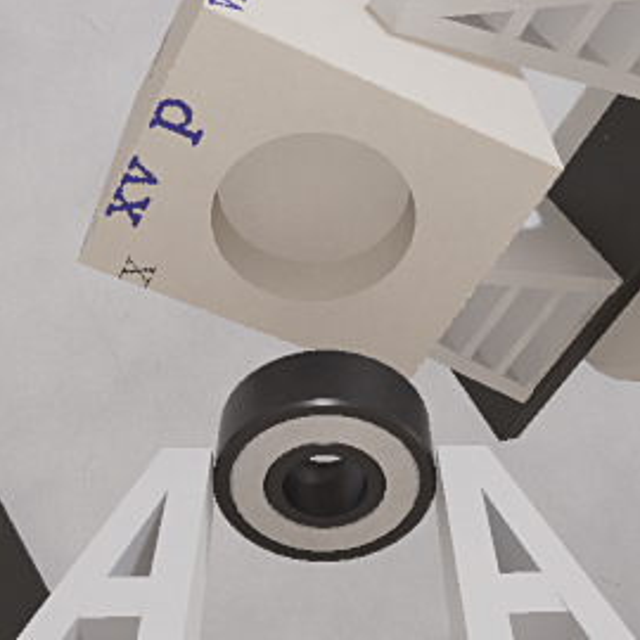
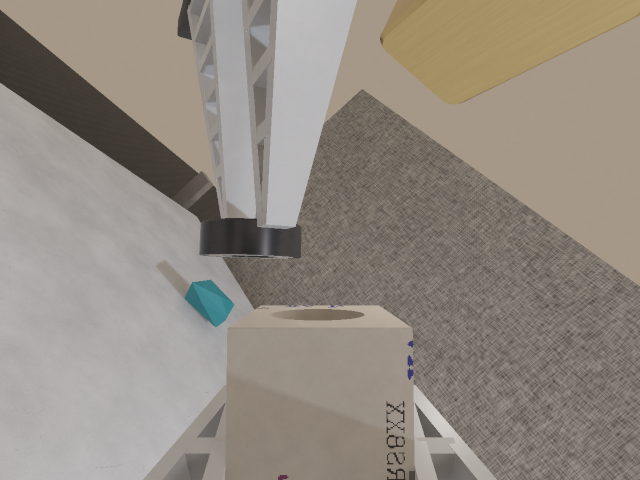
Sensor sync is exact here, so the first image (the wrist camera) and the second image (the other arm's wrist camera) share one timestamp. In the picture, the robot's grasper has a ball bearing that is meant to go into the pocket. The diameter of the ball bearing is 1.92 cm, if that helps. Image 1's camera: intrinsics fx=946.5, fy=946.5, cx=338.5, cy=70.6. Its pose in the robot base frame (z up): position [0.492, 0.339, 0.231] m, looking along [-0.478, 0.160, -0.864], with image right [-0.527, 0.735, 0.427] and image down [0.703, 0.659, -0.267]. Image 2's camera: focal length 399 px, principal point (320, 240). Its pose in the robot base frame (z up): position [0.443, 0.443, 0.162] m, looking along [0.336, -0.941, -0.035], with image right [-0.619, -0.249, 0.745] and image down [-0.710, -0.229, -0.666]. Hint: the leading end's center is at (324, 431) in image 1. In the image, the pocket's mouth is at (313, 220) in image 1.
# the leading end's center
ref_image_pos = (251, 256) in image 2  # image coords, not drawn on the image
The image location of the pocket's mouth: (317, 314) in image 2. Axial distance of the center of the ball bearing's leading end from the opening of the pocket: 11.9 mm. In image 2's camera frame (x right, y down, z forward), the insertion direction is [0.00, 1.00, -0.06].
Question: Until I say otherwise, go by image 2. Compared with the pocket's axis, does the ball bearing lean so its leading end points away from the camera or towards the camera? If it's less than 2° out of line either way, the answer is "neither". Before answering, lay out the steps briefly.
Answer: Leading end at (251, 256)
10 mm back along its center line: (252, 205)
If it were straight, that would be at (251, 205)
The difference has a component of 0.2 px away from the camera
At about 0.88 px/mm, that's 0.2 / 0.88 = 0.2 mm
Its tail end leans asin(0.2 / 10) = 1° that way, so its leading end points towards the camera
So: neither
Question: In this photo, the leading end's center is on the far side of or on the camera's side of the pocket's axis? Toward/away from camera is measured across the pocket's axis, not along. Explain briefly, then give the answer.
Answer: Image 2: leading end at (251, 256), pocket at (317, 314)
Image 1: leading end at (324, 431), pocket at (313, 220)
Let g be the gap along the axis, d the offset away from image 2's camera, and s the offset to the right in image 2
s ≈ -13.4 mm
In image 2 it looks 10.9 mm out along the axis: 0.99 g + 0.12 d + 0.01 s = 10.9
In image 1 it looks 1.0 mm across the axis (right is positive): -0.93 d + 0.37 s = 1.0
Solving: g = 11.9 mm, d = -6.4 mm
So: Camera's side
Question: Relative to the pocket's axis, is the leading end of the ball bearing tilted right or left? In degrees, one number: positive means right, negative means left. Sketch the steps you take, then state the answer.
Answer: Leading end at (251, 256)
10 mm back along its center line: (252, 205)
If it were straight, that would be at (251, 205)
The difference has a component of 1.2 px right
At about 5.2 px/mm, that's 1.2 / 5.2 = 0.2 mm
Its tail end leans asin(0.2 / 10) = 1° that way, so its leading end points left
So: -1
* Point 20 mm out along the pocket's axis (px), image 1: (313, 374)
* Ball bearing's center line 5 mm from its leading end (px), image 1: (324, 476)
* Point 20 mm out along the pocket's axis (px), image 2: (317, 219)
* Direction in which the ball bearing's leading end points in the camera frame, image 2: [-0.02, 1.00, -0.08]
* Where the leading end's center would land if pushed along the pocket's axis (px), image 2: (250, 318)
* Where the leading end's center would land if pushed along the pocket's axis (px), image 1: (323, 340)
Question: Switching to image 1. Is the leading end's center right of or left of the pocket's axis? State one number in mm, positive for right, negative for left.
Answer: 0.9
